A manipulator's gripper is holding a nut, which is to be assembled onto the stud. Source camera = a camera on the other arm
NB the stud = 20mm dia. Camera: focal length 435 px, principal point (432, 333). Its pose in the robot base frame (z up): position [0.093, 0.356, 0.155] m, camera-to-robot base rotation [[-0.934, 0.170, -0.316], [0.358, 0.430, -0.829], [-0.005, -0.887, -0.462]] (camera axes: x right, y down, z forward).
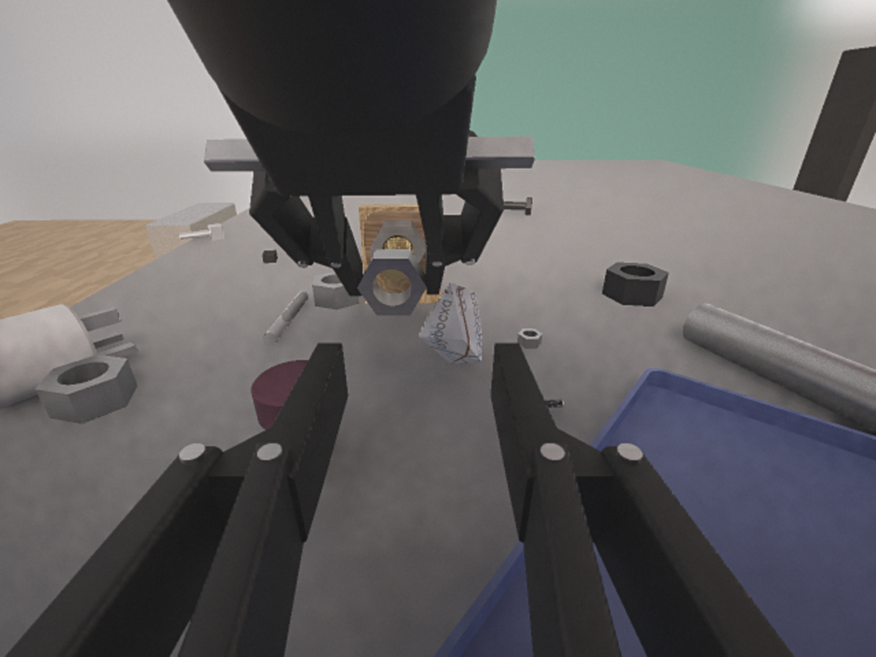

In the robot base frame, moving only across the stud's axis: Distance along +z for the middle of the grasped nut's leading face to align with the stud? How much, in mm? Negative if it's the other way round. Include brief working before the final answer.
Move right ≈ -0.4 mm, along [-0.92, 0.33, -0.19]
Move farther from the camera ≈ -1.2 mm, along [0.18, -0.07, -0.98]
z: -0.4 × -0.19 + -1.2 × -0.98 = 1.3 mm
=> 1.3
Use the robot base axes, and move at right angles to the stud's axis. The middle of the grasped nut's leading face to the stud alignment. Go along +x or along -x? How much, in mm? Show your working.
Move right ≈ -0.4 mm, along [-0.92, 0.33, -0.19]
Move farther from the camera ≈ -1.2 mm, along [0.18, -0.07, -0.98]
x: -0.4 × -0.92 + -1.2 × 0.18 = 0.2 mm
=> 0.2 mm +x
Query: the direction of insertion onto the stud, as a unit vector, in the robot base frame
[-0.34, -0.94, 0.00]
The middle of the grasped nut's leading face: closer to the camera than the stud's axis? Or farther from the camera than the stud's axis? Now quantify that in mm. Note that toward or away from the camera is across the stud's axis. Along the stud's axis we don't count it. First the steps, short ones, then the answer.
Leading end at (394, 276), stud at (395, 265)
Gap along the axis ≈ 15.3 mm
Pushed straight on, it lands at (395, 268)
Its miss has a component of 1.9 px farther from the camera
Scale that way ≈ 1.6 px/mm
Offset = 1.9 / 1.6 = 1.2 mm
=> 1.2 mm farther
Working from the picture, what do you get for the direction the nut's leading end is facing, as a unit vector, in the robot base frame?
[-0.35, -0.94, 0.00]
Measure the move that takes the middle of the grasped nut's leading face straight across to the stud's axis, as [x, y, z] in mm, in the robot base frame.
[0.1, 0.0, 1.3]
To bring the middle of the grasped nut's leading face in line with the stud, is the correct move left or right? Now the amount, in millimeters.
0.4 mm left
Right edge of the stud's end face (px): (410, 268)
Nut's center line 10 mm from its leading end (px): (393, 283)
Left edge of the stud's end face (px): (380, 263)
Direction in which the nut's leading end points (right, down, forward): [-0.01, -0.46, 0.89]
